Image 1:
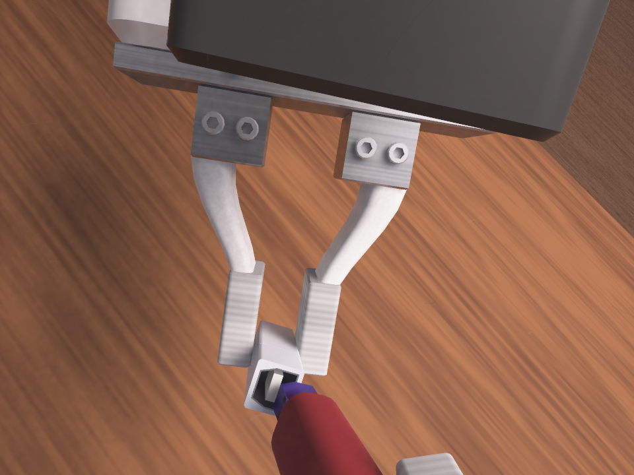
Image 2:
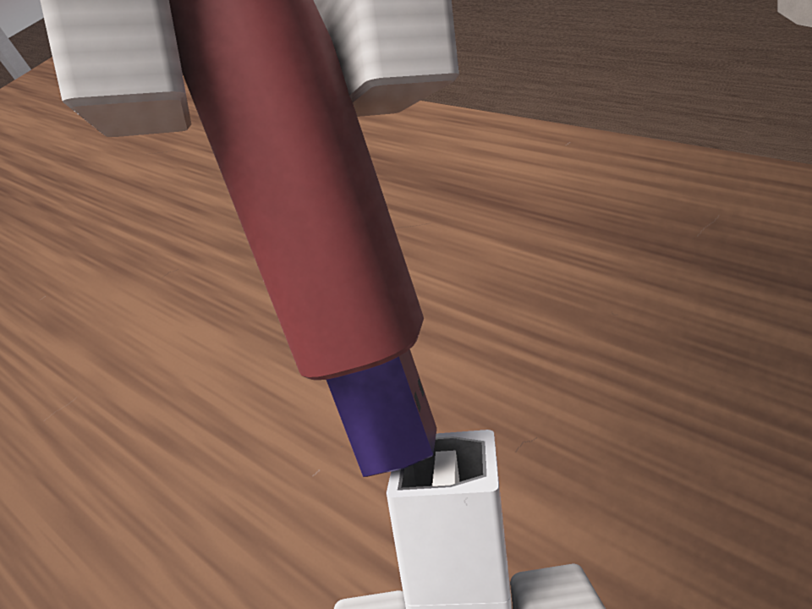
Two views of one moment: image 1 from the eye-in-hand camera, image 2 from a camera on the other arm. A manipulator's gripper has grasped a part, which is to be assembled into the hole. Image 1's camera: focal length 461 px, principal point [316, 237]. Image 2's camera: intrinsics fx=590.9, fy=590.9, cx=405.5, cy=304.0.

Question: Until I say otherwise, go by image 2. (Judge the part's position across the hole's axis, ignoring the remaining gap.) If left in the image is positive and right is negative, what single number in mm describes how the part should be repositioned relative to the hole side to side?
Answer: -4 mm
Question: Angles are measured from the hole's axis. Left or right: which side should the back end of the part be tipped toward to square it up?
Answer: Right
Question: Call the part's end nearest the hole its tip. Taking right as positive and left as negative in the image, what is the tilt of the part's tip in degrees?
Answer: 10°
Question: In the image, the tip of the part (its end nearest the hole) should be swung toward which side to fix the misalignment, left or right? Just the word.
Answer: left
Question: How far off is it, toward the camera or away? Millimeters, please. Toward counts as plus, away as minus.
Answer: -1 mm
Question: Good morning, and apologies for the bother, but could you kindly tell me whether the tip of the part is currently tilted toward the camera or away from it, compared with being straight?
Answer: Toward
